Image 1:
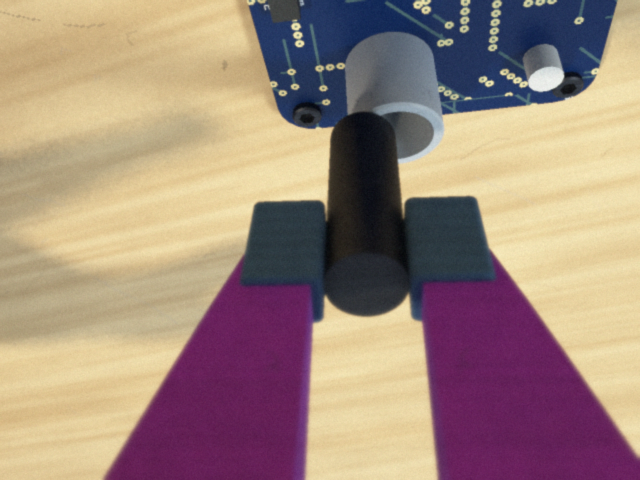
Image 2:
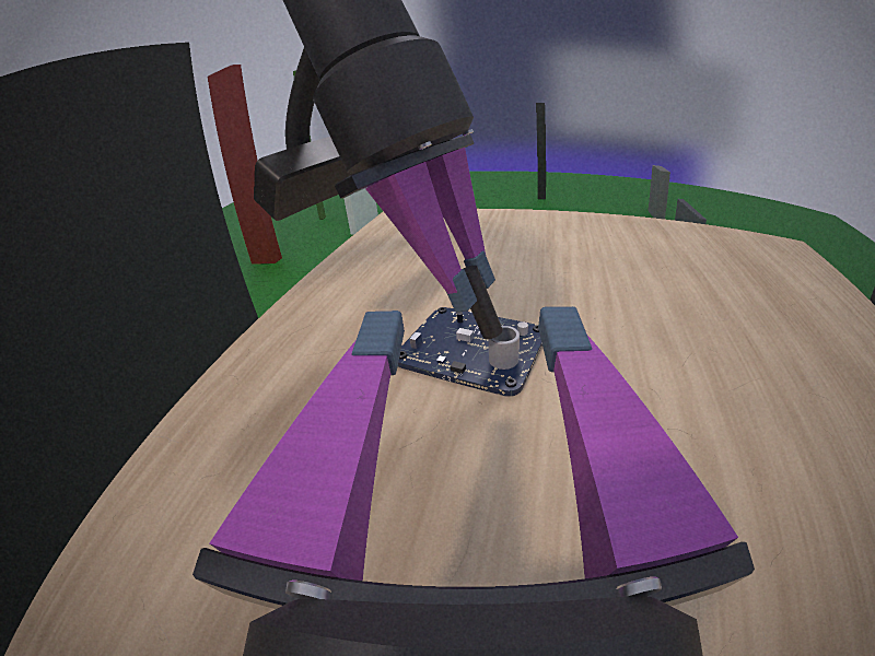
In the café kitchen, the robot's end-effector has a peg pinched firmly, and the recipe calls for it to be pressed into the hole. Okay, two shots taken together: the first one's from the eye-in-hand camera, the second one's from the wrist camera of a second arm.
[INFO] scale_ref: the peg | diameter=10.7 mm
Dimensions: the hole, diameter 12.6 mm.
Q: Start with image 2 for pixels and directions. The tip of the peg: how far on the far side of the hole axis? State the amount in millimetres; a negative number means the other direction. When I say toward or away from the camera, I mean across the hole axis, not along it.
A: -3.9
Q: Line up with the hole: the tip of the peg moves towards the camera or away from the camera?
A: away
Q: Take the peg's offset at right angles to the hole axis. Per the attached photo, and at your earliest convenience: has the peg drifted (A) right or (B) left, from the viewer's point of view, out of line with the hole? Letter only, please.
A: B
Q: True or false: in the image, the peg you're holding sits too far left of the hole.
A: True
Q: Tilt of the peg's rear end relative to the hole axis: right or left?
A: left
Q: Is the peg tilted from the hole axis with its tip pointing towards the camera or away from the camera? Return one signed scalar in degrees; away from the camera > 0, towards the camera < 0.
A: -7
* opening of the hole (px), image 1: (396, 136)
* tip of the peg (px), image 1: (362, 140)
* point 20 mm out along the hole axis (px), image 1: (407, 237)
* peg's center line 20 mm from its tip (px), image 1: (364, 214)
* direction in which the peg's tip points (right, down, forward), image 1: [0.03, -0.62, 0.79]
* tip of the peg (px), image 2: (492, 333)
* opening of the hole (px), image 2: (503, 334)
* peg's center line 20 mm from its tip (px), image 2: (478, 298)
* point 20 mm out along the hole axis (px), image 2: (503, 300)
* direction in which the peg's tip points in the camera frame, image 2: [0.39, 0.83, 0.39]
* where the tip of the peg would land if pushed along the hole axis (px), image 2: (492, 338)
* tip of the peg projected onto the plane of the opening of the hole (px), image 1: (361, 124)
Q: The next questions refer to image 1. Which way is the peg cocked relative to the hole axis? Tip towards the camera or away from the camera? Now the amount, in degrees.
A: 20 degrees away
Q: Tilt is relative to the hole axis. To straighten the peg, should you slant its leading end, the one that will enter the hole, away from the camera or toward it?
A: toward
